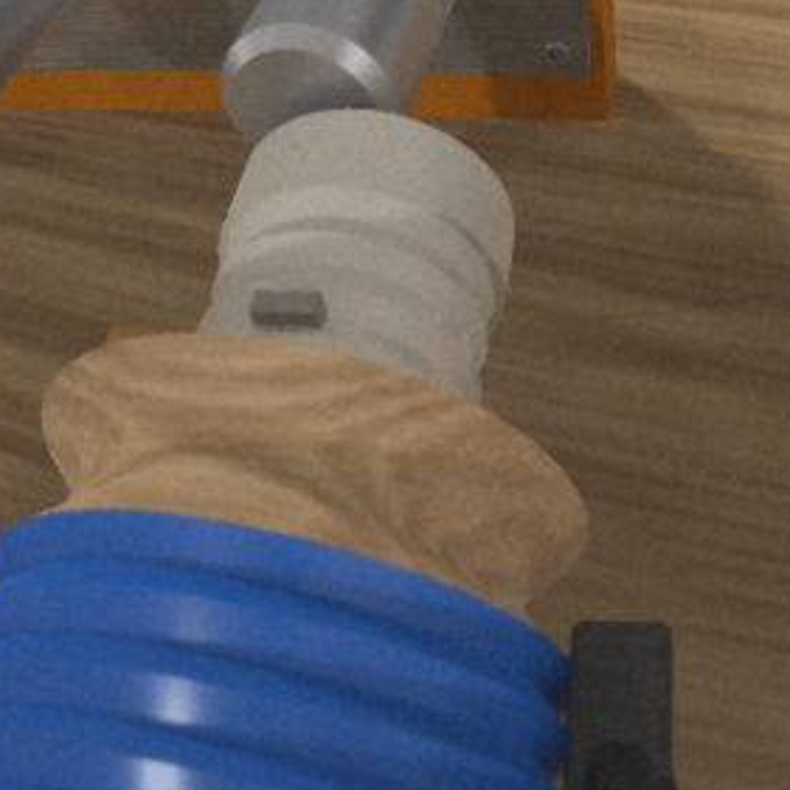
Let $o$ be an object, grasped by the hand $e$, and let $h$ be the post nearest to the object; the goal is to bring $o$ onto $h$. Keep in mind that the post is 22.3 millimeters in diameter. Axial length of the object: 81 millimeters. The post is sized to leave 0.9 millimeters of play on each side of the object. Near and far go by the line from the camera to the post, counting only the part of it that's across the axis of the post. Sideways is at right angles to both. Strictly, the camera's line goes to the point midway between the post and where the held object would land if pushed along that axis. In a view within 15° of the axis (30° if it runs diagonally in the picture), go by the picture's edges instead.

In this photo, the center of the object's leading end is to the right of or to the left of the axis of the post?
Right
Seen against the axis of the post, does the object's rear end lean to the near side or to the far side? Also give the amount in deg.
Far side, 1.2°
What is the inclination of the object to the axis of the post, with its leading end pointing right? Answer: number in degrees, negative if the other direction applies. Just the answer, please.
-4.2
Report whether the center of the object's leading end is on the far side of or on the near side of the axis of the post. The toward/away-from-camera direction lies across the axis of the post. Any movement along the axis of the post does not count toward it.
Far side
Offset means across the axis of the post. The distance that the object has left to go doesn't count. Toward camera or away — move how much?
8.4 mm toward the camera.
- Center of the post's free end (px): (303, 115)
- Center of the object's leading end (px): (377, 213)
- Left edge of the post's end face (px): (231, 83)
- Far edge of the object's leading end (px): (340, 289)
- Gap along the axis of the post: 1.4 mm
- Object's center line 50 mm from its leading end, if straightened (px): (250, 594)
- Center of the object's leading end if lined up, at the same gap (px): (300, 123)
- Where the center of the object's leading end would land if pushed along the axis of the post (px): (380, 205)
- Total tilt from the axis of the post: 4.3°
